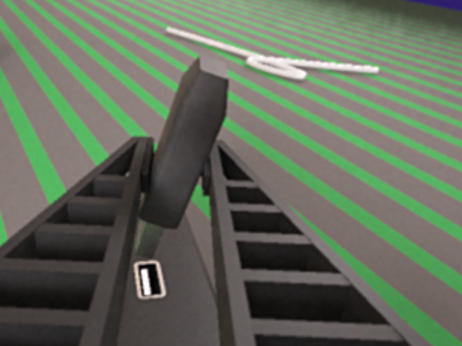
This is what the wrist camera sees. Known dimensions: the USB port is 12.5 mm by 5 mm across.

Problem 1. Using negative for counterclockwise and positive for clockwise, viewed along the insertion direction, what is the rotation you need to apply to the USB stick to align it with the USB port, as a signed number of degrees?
-11°
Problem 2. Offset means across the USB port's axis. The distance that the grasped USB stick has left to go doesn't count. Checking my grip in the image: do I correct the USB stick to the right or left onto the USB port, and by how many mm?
Right, 1.0 mm
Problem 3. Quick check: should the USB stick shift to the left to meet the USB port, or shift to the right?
It should shift to the right.
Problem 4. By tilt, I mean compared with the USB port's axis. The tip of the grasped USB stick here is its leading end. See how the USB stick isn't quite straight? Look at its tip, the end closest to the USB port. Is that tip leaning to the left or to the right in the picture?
Left
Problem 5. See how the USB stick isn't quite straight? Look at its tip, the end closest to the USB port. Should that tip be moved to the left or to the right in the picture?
Right
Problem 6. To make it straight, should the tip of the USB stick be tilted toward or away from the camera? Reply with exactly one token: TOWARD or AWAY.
TOWARD
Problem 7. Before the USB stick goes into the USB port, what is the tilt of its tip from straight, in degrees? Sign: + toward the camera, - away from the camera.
-6°
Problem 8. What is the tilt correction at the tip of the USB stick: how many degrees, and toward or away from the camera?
6° toward the camera
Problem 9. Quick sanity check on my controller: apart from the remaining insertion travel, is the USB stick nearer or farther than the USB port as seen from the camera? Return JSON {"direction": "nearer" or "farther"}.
{"direction": "farther"}
